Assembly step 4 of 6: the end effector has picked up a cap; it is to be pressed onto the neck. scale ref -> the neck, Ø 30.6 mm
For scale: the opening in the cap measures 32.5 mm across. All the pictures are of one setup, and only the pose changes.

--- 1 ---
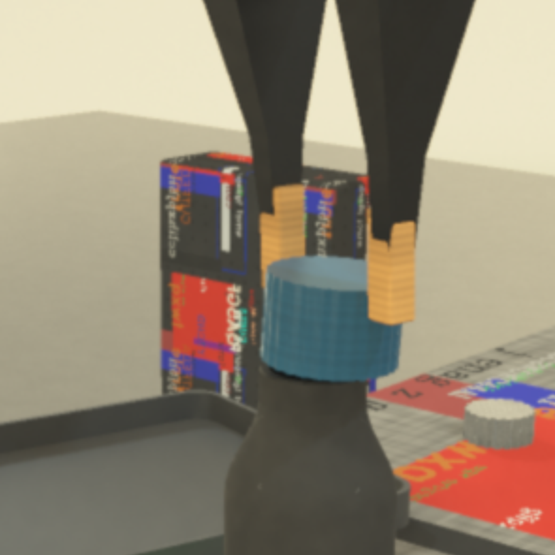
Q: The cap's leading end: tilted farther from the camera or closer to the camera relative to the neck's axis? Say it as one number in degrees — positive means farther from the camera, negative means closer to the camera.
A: 1

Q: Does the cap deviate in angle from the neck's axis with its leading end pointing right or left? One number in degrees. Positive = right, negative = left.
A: -3
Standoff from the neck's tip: 4 mm

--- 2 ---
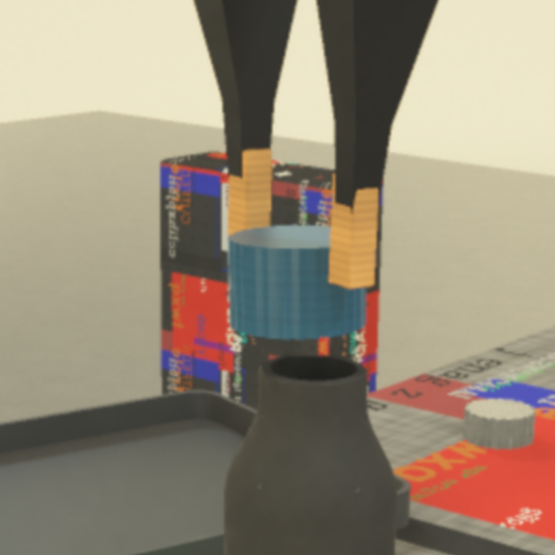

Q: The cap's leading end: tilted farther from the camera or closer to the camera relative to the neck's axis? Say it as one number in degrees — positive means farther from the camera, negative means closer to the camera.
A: -2

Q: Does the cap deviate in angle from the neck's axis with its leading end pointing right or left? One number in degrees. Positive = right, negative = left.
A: 2
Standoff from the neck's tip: 11 mm

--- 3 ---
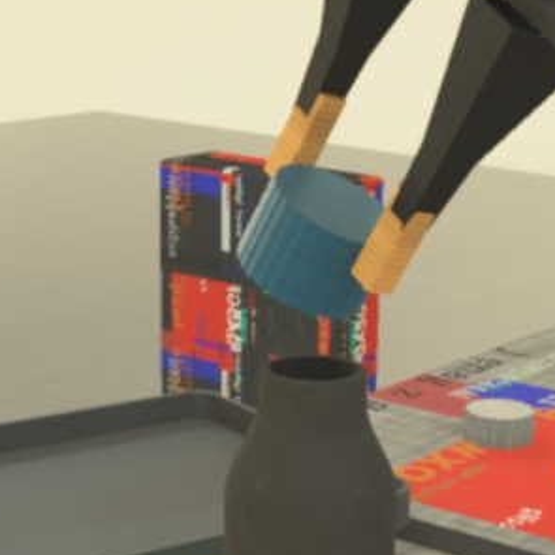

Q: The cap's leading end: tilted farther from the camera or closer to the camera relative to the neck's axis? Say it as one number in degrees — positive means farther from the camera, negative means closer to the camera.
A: 15

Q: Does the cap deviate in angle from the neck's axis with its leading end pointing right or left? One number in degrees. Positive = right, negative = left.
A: -24
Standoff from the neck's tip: 24 mm

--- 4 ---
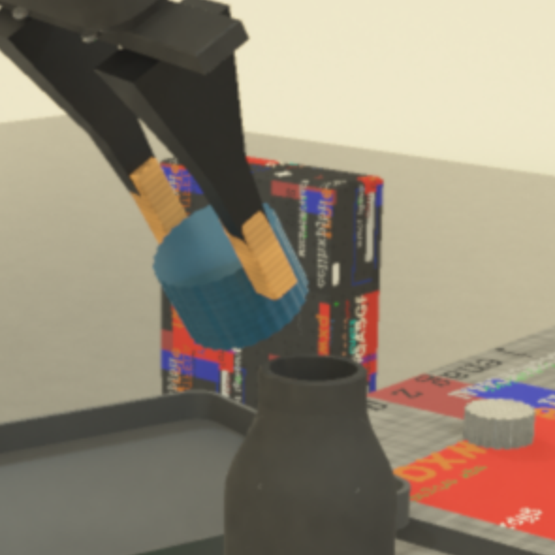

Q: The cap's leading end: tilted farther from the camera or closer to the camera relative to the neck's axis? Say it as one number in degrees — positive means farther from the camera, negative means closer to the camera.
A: 24

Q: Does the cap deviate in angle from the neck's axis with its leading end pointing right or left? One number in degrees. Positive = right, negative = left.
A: 23
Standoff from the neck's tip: 11 mm

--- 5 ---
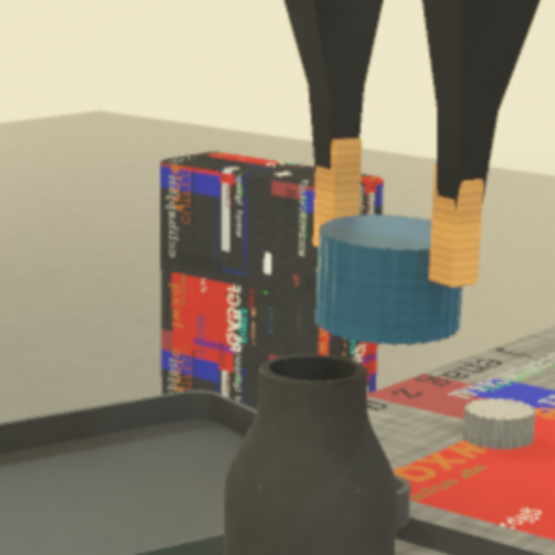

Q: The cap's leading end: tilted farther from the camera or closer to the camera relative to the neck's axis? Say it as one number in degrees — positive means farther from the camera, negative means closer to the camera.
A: 2

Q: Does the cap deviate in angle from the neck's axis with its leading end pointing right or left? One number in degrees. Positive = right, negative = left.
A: -1
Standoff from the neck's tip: 19 mm

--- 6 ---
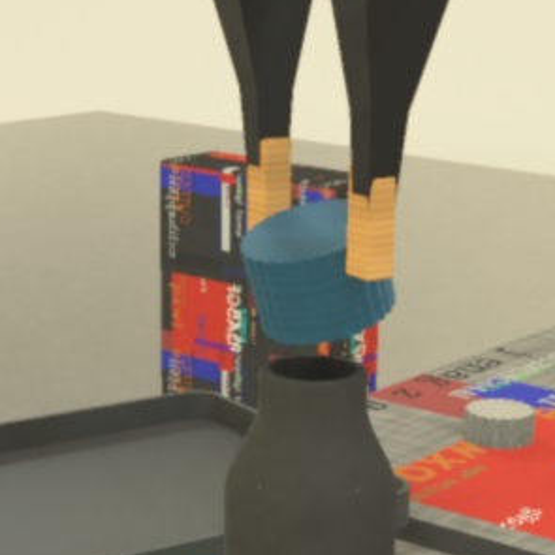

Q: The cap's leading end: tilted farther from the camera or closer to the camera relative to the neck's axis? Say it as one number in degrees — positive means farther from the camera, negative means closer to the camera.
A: 12

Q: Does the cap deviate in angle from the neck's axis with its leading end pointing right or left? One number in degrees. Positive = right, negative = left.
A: 14
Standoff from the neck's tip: 17 mm
